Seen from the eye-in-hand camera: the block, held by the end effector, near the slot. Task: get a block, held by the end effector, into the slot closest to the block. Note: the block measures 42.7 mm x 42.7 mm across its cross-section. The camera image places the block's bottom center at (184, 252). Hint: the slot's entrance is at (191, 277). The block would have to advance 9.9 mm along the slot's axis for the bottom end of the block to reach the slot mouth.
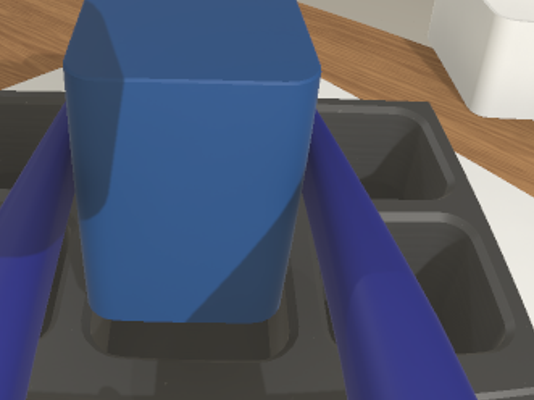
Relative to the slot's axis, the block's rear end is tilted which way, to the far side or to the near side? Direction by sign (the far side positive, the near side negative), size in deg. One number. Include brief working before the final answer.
If it were straight, the block would be seen about 44° from end-on
It's seen about 44° from end-on
Its rear end leans 44 - 44 = 0°
So: 0
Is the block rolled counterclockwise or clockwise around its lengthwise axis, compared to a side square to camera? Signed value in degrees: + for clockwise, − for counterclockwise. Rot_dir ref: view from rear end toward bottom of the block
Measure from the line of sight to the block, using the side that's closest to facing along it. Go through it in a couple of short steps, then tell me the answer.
Across its bottom, its midline runs from (96, 250) to (271, 253)
Square to the camera, that would run from (96, 248) to (271, 254)
So it's rolled about 1° counterclockwise
So: -1
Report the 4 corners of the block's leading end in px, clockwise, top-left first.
(105, 193), (264, 196), (280, 322), (86, 318)
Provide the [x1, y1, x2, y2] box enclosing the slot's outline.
[84, 211, 293, 355]
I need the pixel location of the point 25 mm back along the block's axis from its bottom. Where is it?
(187, 170)
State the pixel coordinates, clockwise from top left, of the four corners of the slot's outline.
(108, 211), (278, 216), (293, 355), (84, 349)
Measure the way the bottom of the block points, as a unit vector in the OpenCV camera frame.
[-0.01, 0.82, 0.57]
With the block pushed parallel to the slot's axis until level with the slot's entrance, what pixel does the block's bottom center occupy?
(183, 280)
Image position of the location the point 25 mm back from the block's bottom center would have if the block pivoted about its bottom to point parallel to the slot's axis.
(186, 170)
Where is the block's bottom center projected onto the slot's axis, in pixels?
(192, 250)
